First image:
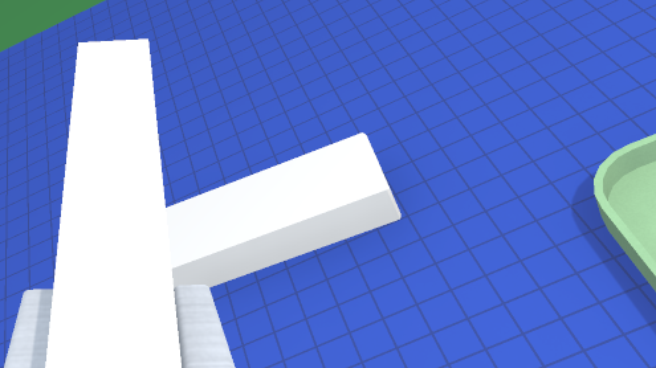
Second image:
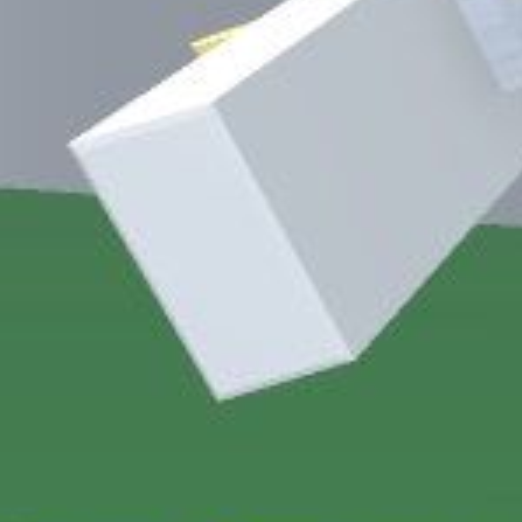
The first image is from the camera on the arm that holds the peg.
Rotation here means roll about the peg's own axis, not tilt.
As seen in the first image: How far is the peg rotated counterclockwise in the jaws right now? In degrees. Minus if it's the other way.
2
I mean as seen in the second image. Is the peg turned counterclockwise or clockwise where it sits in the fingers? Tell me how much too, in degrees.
clockwise, 2°
